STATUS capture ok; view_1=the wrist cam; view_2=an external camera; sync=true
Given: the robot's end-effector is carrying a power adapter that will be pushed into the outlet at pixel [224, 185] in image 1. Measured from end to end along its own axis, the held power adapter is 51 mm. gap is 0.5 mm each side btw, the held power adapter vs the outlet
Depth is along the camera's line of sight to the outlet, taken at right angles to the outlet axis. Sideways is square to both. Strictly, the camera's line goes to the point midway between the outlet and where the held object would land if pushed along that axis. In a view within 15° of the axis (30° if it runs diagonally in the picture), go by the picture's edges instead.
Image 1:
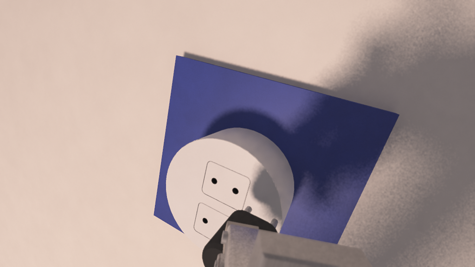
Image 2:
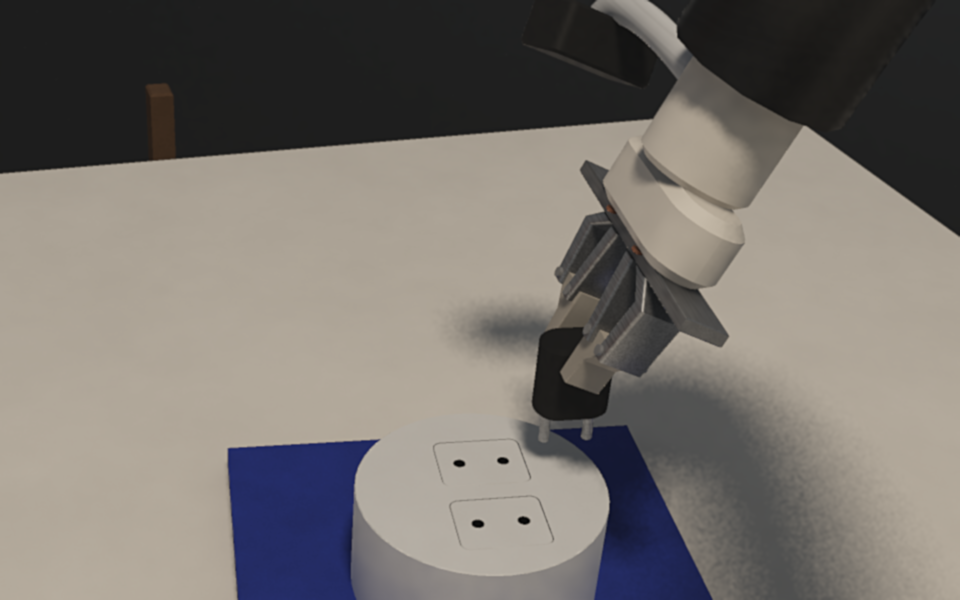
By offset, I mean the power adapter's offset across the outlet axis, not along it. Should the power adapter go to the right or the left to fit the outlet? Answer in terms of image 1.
It should go to the left.
